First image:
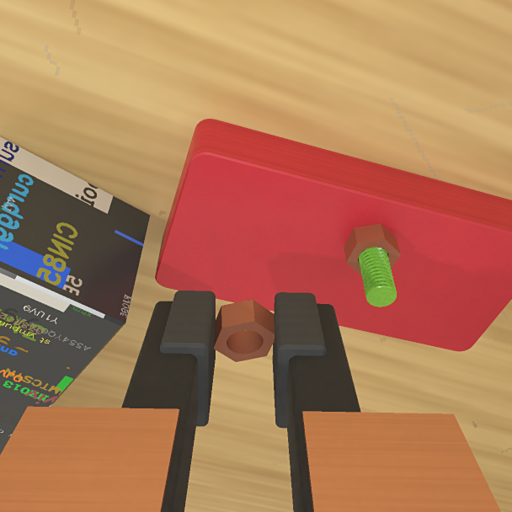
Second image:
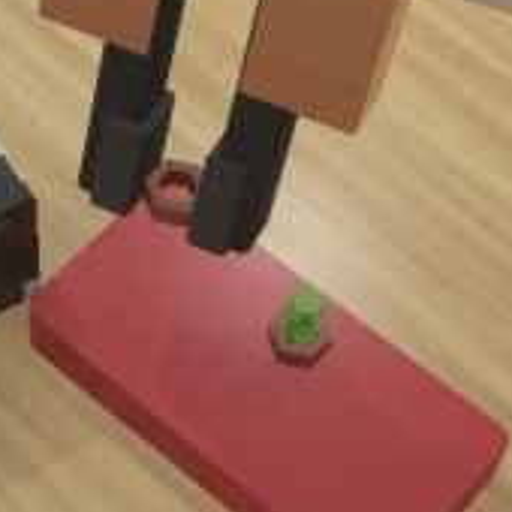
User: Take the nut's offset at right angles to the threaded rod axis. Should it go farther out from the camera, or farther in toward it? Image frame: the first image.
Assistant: Farther out from the camera, 6.5 mm.

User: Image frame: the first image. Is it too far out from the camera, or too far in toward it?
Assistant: Too far in toward the camera, 6.5 mm.

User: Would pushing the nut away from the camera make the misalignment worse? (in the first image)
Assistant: No

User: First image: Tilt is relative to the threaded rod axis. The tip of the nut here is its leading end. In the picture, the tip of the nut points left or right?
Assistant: left

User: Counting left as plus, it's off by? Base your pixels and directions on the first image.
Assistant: 25.5 mm
